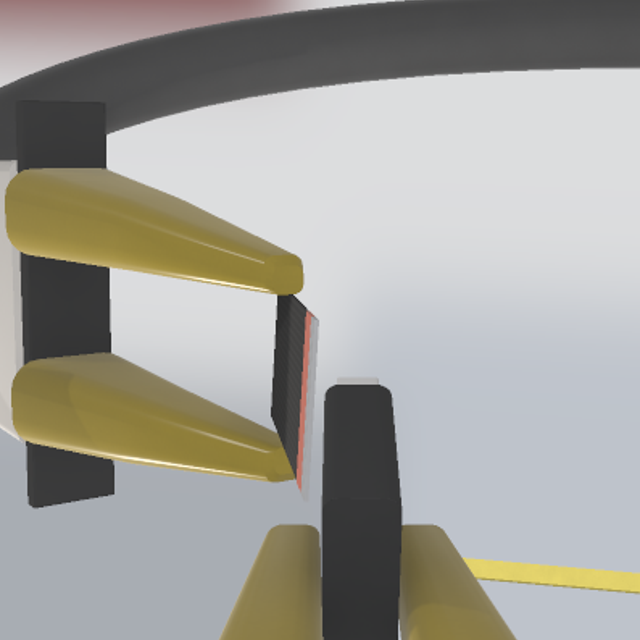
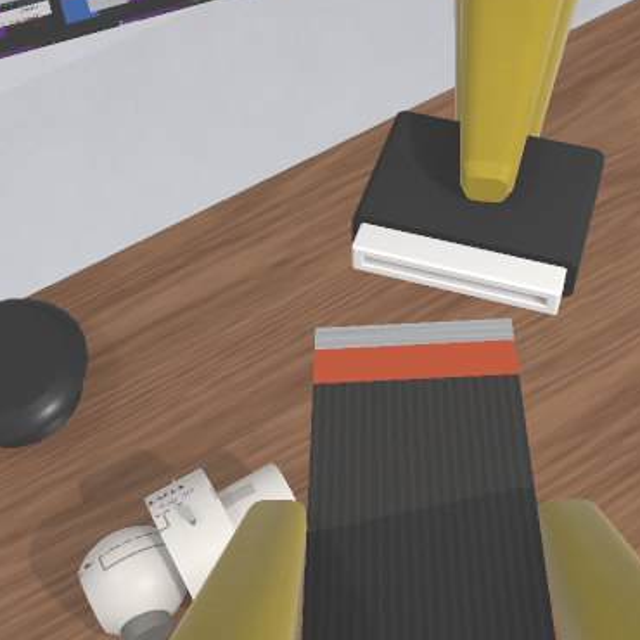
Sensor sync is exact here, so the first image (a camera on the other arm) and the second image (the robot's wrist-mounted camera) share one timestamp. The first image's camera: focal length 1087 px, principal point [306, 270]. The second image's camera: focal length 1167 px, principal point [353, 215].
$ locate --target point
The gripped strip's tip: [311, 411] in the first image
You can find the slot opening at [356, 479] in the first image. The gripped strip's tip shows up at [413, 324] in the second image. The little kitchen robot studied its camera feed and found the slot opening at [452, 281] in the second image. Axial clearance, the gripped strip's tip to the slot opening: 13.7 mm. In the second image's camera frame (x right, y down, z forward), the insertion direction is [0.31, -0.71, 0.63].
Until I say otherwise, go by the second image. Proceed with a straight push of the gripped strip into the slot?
Not yet. Swing the gripped strip's rear end 15.6° left and 11.9° to the far side, pivoting on its tip. Roll it 4.4° clockwise, as seen from its rear end. Shift the gripped strip 3 mm right and 6 mm to the far side. Then slide it straight in.

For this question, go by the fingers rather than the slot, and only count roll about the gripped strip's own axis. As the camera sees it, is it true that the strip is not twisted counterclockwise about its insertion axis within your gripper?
No

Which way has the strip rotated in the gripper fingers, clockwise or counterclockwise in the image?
Counterclockwise

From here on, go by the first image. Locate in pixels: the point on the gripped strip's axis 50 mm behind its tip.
[278, 353]

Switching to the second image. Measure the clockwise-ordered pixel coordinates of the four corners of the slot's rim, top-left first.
[362, 257], [545, 299], [544, 306], [363, 264]

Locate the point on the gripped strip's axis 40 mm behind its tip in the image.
[425, 584]

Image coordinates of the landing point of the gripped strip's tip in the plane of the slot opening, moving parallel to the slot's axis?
[439, 250]

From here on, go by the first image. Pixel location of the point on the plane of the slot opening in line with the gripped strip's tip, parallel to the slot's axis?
[309, 464]

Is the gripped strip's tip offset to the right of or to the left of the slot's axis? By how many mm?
Left, 6 mm
